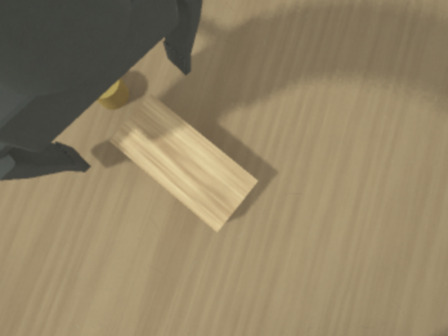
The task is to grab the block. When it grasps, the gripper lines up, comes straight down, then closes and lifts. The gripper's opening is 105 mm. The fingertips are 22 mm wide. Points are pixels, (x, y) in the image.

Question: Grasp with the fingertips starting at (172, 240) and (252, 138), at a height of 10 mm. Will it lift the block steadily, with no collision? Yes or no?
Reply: Yes
